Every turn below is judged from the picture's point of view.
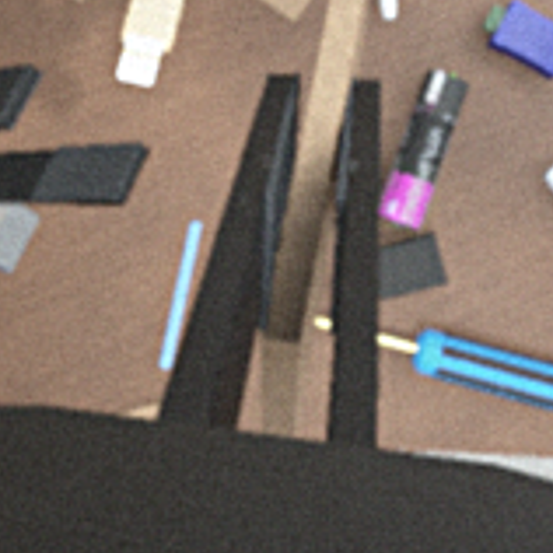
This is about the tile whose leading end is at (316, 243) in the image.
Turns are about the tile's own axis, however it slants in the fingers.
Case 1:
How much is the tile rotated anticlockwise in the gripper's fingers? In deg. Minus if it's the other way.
-5
